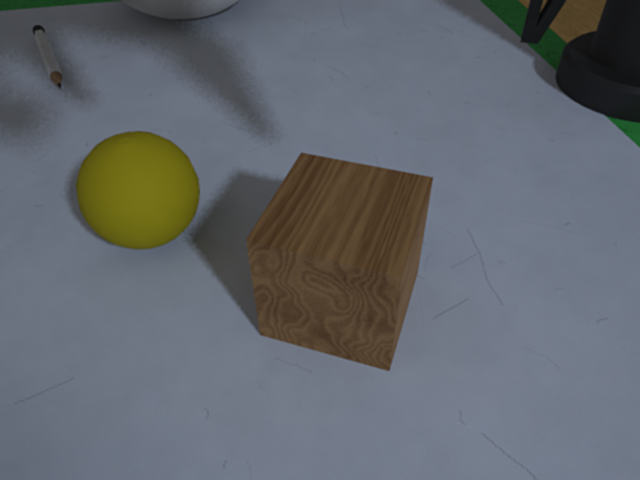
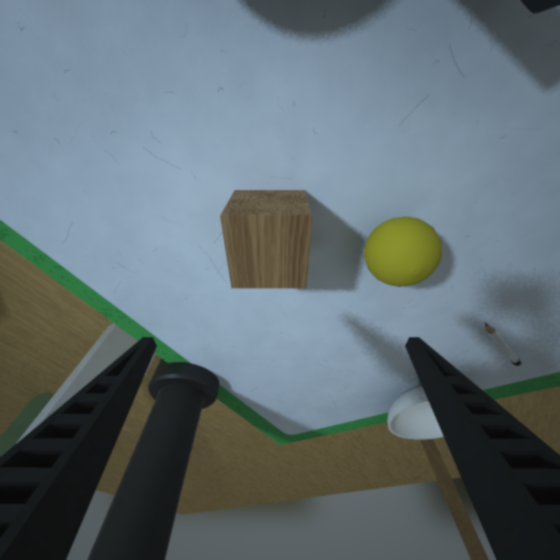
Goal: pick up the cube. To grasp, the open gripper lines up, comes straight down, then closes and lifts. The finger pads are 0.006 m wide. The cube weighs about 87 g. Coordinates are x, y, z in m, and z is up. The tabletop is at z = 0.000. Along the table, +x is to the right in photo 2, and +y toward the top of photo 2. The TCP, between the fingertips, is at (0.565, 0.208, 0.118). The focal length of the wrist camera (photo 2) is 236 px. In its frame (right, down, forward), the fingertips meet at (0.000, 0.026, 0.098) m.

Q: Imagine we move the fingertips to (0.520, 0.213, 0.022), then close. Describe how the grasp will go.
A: A finger hits the cube on the way in.
